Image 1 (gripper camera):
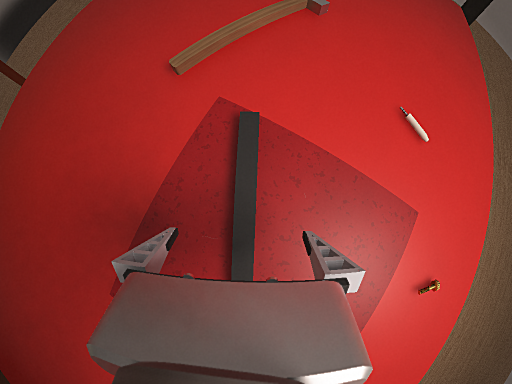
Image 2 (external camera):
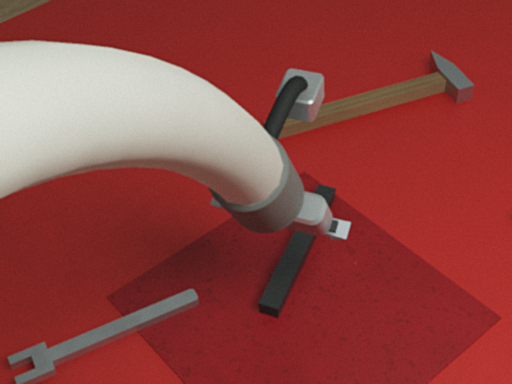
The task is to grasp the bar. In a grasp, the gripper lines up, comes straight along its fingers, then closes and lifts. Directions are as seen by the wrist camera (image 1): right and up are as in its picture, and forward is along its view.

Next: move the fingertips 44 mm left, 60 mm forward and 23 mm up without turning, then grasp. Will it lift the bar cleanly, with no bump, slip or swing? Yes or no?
No
